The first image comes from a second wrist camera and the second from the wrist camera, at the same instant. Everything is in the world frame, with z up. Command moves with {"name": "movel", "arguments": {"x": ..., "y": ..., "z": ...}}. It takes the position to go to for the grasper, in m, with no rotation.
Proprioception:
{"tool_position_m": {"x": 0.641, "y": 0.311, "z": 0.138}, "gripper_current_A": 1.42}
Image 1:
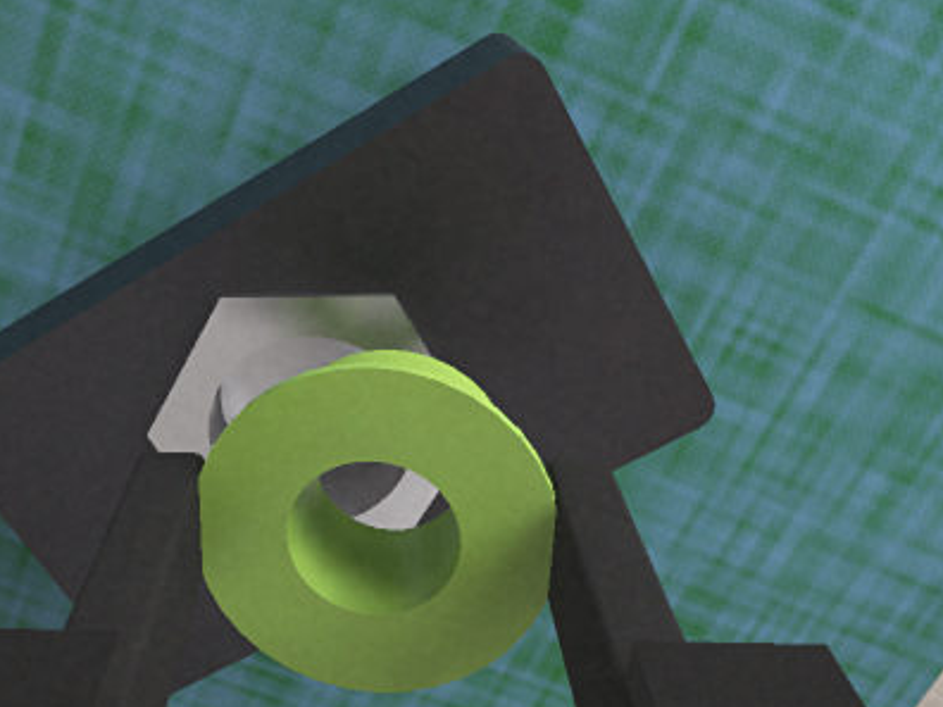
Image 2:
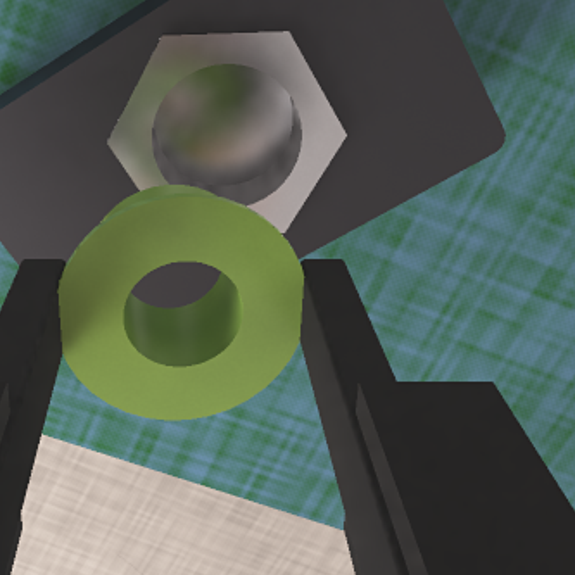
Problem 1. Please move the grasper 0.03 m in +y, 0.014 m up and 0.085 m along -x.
{"name": "movel", "arguments": {"x": 0.556, "y": 0.341, "z": 0.152}}
